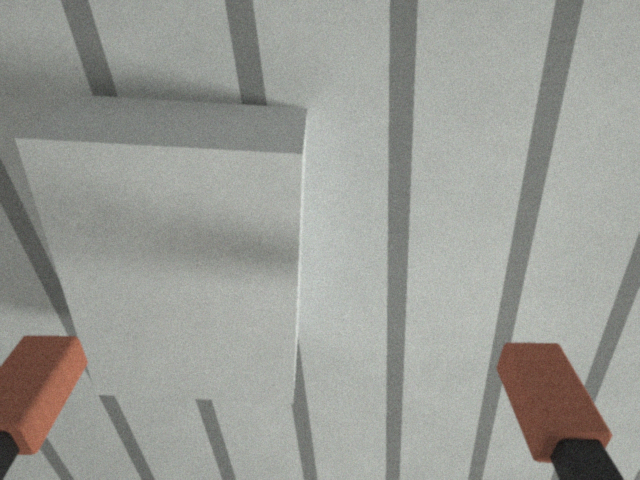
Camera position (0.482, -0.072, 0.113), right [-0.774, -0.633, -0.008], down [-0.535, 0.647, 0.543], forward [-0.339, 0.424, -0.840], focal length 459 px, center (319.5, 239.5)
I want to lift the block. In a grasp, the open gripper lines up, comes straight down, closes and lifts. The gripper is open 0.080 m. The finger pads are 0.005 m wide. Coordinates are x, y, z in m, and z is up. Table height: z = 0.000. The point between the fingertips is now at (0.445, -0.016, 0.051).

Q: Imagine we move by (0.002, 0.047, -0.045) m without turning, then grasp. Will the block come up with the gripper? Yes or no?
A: Yes
